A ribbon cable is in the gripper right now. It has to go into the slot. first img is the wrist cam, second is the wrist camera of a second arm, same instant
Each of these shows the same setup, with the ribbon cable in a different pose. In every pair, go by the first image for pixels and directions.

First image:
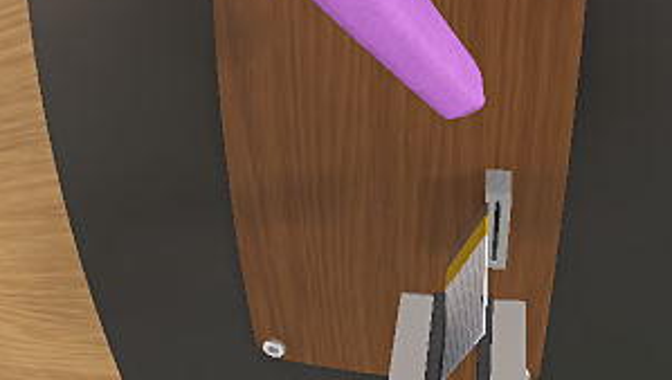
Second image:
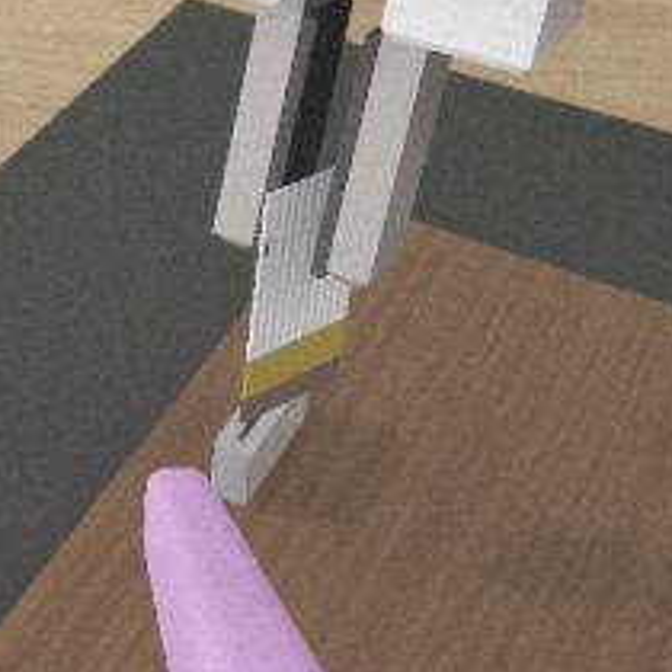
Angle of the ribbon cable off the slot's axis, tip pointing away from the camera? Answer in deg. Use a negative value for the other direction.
0

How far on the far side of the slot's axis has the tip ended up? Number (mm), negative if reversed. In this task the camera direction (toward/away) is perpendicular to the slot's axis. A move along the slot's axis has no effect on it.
-7.3

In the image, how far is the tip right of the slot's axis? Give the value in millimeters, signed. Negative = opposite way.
-5.3

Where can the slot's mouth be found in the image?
[495, 232]

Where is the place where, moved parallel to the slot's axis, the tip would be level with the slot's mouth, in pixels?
[470, 203]

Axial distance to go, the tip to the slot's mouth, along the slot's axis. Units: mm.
8.9 mm

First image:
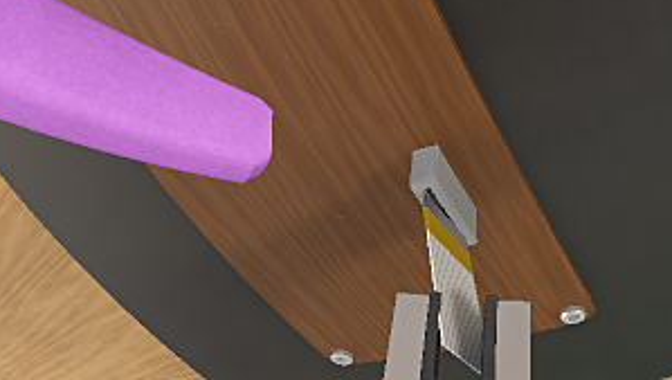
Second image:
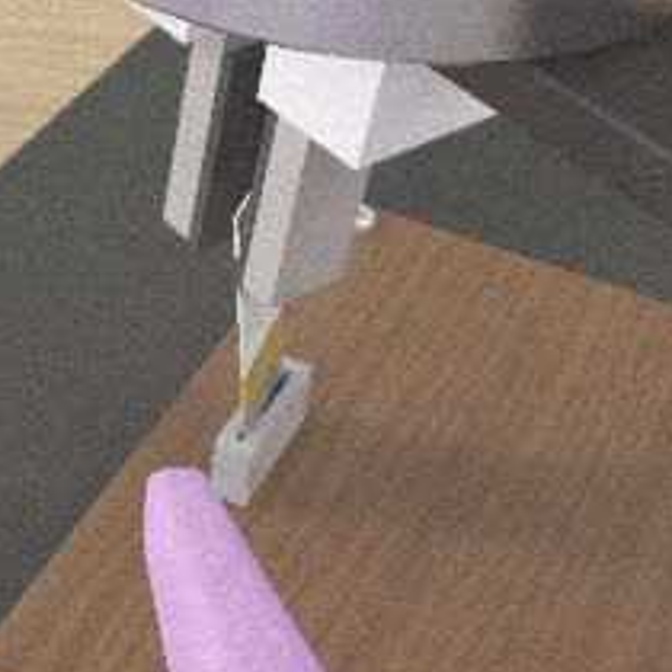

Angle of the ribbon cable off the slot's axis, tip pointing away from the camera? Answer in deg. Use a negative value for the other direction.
4

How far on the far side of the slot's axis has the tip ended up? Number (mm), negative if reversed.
-0.2

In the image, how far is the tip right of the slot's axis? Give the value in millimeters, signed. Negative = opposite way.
0.0

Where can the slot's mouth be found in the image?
[444, 216]

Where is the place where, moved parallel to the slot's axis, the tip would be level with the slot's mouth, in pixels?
[444, 215]

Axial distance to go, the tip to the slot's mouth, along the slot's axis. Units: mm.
0.2 mm

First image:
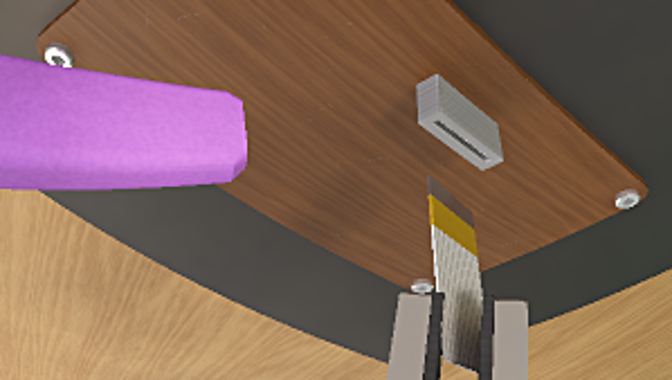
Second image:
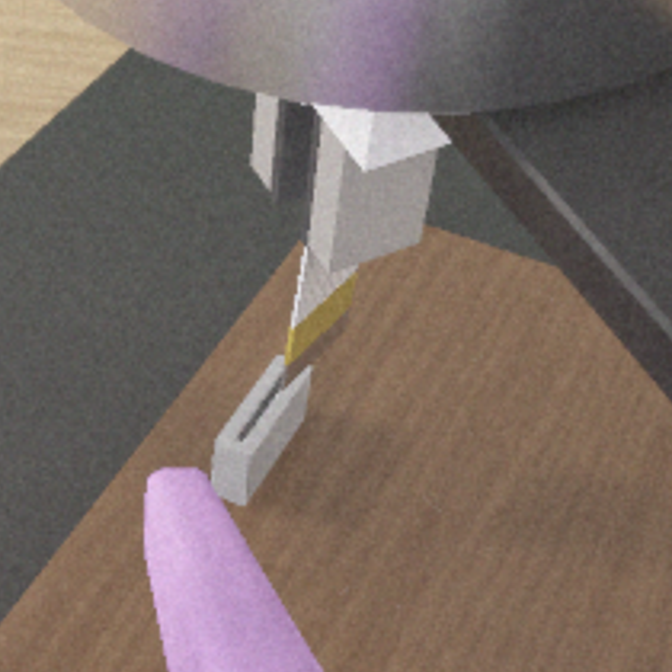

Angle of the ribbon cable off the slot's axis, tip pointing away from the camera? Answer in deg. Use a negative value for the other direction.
-1

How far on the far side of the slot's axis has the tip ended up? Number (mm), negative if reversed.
4.1

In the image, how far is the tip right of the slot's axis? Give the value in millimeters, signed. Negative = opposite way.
-3.2

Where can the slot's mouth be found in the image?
[462, 142]

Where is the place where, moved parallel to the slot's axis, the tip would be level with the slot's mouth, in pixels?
[446, 157]

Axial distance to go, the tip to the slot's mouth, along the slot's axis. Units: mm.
8.8 mm

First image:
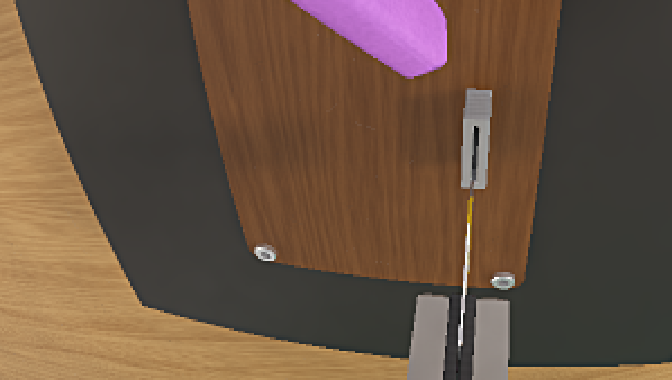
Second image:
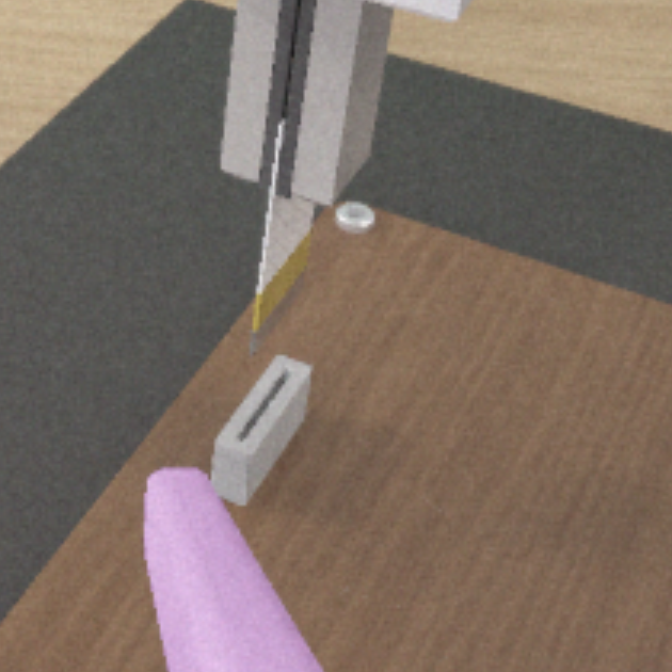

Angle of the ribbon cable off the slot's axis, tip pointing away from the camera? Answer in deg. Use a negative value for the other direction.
0

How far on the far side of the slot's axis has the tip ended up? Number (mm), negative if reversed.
0.0

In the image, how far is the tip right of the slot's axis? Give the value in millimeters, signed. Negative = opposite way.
0.0

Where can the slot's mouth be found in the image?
[475, 155]

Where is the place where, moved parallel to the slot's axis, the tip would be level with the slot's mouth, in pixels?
[475, 155]

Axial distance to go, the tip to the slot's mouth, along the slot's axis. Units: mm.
13.9 mm

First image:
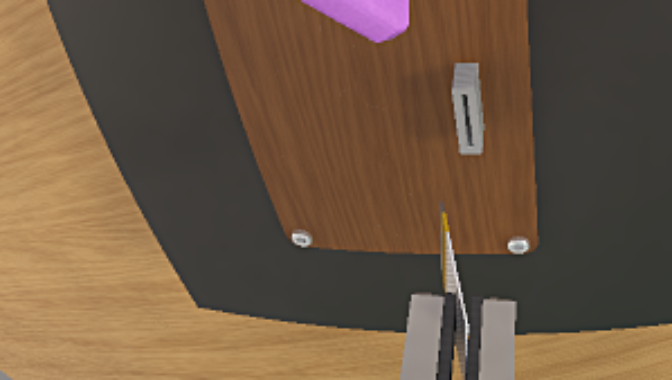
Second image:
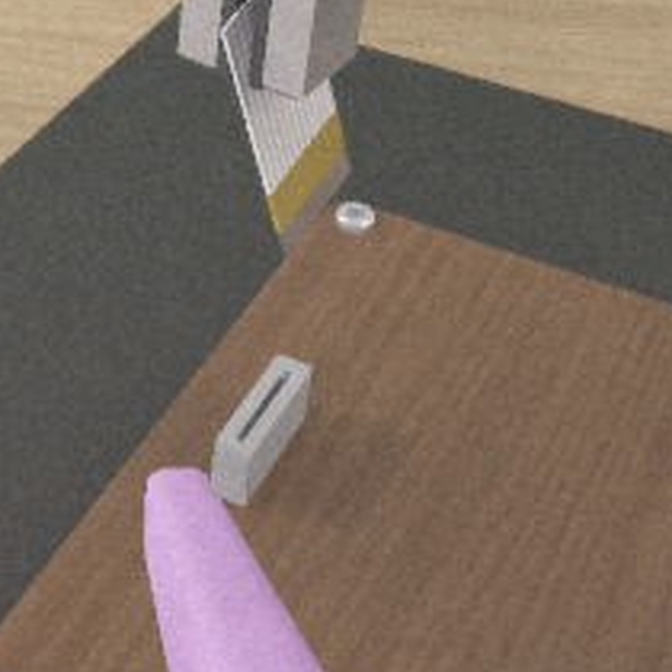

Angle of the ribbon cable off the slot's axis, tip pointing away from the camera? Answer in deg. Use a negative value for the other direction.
16

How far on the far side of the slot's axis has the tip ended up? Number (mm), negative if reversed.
1.1

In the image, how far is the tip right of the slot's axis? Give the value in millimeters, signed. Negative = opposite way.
-2.8

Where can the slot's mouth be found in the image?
[467, 122]

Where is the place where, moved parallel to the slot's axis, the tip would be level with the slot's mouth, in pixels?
[454, 124]

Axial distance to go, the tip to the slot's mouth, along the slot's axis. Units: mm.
31.8 mm
